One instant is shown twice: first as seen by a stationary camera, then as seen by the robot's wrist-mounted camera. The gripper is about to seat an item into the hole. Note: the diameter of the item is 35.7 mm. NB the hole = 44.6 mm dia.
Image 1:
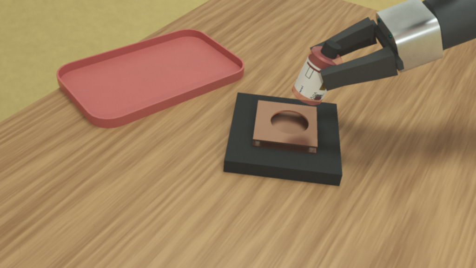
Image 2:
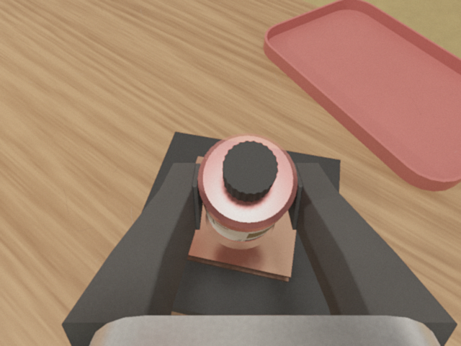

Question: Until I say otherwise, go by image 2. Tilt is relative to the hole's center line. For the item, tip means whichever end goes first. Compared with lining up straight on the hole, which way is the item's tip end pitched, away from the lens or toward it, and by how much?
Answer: Away from the lens, 16°
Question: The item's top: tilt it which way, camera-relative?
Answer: Away from the camera.
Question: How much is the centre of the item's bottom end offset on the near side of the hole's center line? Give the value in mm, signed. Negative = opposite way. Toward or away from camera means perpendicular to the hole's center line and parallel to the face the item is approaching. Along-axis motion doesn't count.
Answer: 14
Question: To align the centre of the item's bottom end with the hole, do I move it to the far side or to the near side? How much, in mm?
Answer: Far side, 14 mm
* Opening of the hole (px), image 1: [289, 121]
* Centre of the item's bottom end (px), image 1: [305, 96]
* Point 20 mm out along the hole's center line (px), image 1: [291, 107]
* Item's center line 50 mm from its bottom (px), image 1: [325, 58]
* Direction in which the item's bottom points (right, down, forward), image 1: [-0.34, 0.75, 0.57]
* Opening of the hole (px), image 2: [240, 215]
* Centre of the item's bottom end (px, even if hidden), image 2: [241, 207]
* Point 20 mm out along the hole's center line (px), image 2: [241, 200]
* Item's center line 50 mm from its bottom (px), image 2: [247, 181]
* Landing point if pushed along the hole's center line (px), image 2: [239, 235]
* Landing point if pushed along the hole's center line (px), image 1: [301, 121]
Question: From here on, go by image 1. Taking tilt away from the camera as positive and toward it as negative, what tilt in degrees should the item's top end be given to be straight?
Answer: -6°
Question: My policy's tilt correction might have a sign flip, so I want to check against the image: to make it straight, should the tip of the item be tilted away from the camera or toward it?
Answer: The tip should be tilted away from the camera.
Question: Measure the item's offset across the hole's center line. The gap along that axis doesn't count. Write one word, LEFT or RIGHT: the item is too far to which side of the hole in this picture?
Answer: RIGHT
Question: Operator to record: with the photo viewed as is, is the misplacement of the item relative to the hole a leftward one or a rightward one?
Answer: Rightward
